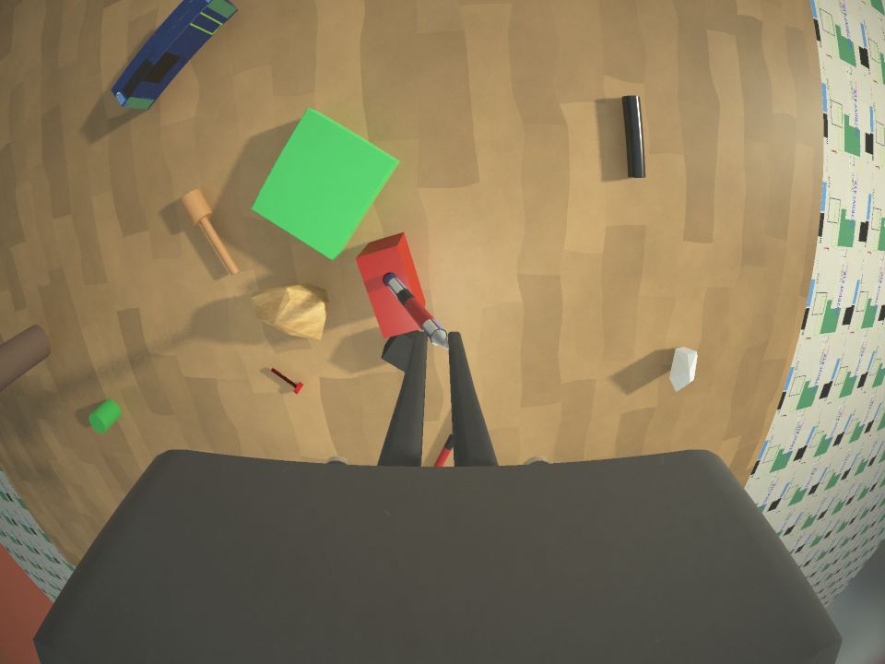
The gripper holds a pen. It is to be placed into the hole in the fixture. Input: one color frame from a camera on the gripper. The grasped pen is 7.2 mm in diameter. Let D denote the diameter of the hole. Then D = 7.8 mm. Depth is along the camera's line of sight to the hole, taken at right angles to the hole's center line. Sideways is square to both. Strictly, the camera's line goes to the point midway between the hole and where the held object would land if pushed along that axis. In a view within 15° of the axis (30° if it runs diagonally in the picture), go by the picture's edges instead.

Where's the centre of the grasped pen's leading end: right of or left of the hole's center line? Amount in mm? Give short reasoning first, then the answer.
Leading end at (390,279), hole at (389,279)
Gap along the axis ≈ 1.0 mm
Pushed straight in, it lands at (390,278)
Its miss has a component of 0.2 px right
Scale that way ≈ 1.74 px/mm
Offset = 0.2 / 1.74 = 0.1 mm
Final answer: right, 0.1 mm
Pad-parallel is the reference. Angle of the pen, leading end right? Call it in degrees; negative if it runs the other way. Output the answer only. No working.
-20
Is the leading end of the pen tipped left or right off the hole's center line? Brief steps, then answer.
Leading end at (390,279)
50 mm back along its center line: (415,309)
If it were straight, that would be at (378,309)
The difference has a component of 34.5 px right
At about 2.19 px/mm, that's 34.5 / 2.19 = 15.8 mm
Its rear end leans asin(15.8 / 50) = 18° that way, so its leading end points left
Final answer: left
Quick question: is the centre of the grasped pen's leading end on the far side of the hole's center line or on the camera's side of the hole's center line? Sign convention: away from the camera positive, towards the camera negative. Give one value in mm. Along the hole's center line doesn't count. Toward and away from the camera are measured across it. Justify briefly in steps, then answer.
Leading end at (390,279), hole at (389,279)
Gap along the axis ≈ 1.0 mm
Pushed straight in, it lands at (390,278)
Its miss has a component of 1.0 px towards the camera
Scale that way ≈ 1.67 px/mm
Offset = 1.0 / 1.67 = 0.6 mm
Final answer: -0.6
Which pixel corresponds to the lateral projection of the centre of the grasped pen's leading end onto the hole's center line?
(389,280)
